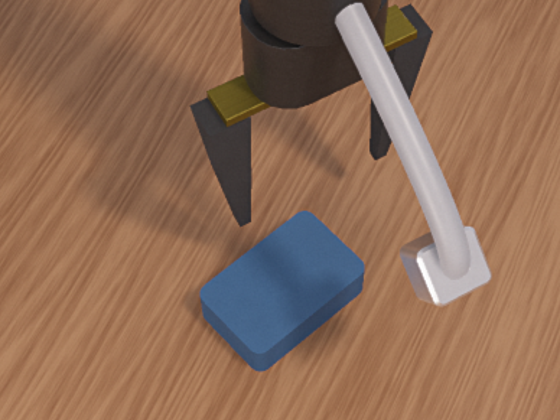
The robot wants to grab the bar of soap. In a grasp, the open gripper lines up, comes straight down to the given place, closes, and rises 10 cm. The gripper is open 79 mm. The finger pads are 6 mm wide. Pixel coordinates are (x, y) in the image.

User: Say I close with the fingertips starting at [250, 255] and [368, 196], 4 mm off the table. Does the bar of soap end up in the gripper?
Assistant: No
